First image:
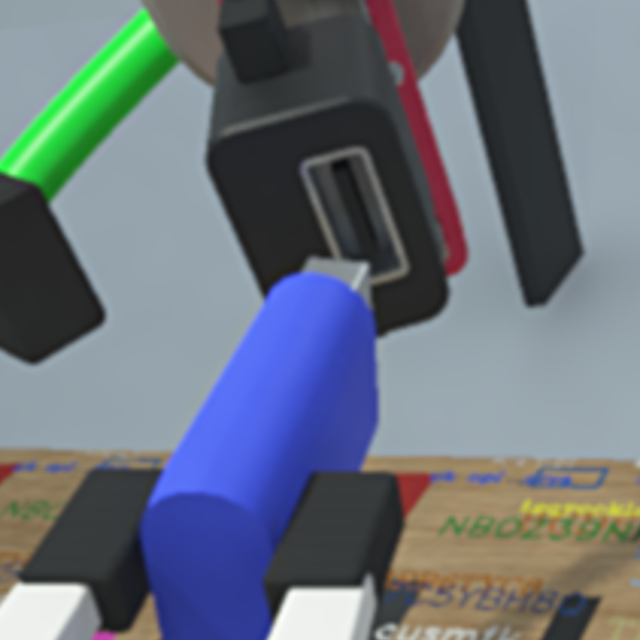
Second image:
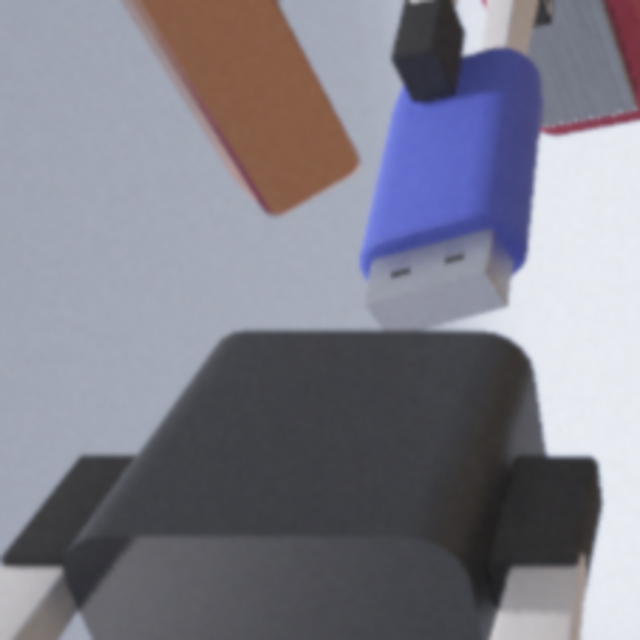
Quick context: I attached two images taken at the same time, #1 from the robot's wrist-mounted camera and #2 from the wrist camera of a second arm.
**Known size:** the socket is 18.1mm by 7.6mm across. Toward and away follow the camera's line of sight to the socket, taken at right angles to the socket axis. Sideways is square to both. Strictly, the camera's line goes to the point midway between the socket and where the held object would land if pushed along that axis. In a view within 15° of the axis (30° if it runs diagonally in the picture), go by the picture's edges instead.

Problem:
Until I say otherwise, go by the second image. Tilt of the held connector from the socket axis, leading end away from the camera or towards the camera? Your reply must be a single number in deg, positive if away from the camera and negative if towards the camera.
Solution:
11

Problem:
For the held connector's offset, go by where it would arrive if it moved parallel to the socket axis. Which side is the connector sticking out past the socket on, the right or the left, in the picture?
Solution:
left

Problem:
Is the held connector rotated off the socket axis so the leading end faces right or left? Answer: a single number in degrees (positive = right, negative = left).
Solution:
10

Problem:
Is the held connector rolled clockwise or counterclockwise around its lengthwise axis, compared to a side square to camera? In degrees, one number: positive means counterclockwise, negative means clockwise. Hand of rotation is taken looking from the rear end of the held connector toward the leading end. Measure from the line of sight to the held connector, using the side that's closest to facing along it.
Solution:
-34

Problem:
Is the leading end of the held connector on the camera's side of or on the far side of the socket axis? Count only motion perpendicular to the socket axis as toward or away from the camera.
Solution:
Camera's side

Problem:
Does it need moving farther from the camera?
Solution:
Yes.

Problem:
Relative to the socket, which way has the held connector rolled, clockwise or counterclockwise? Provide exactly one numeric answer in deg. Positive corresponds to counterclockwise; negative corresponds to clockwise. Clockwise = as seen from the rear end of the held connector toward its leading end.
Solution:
-16

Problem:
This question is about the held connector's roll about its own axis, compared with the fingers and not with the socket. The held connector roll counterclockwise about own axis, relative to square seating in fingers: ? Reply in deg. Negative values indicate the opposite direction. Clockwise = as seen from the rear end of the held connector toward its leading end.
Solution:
-5
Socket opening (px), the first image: (356, 220)
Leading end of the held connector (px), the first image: (343, 326)
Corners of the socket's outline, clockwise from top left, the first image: (304, 166), (361, 151), (404, 270), (351, 284)
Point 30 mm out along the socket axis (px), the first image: (366, 328)
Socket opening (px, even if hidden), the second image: (386, 450)
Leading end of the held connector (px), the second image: (436, 306)
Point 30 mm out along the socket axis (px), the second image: (445, 318)
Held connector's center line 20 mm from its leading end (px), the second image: (452, 207)
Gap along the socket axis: 28.8 mm
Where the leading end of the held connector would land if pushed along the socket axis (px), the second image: (378, 431)
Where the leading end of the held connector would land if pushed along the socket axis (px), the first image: (337, 221)
